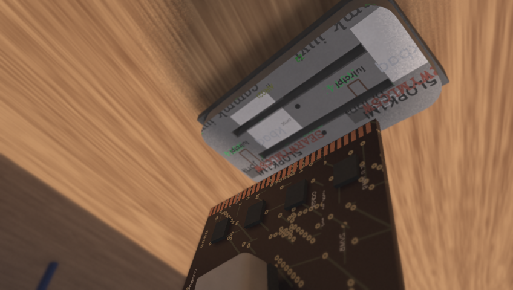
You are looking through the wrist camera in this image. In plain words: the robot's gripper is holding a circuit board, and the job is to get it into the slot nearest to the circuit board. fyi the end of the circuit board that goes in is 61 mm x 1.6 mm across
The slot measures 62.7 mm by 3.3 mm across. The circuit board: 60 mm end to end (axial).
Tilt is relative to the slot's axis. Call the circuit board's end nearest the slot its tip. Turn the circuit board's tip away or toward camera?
toward
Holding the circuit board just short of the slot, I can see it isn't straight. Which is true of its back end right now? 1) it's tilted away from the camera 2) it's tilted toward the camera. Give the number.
2
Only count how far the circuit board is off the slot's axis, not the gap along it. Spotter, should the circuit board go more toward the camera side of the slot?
No
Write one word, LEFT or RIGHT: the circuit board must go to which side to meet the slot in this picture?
LEFT
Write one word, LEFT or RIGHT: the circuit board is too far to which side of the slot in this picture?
RIGHT
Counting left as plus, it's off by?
-1.7 mm
